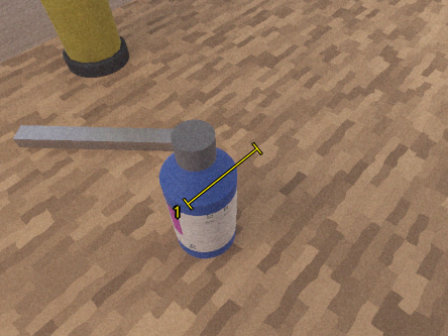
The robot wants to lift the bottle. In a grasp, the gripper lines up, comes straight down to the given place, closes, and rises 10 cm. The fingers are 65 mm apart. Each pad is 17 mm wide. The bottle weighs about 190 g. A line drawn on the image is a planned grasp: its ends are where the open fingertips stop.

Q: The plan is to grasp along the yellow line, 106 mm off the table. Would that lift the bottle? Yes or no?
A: No
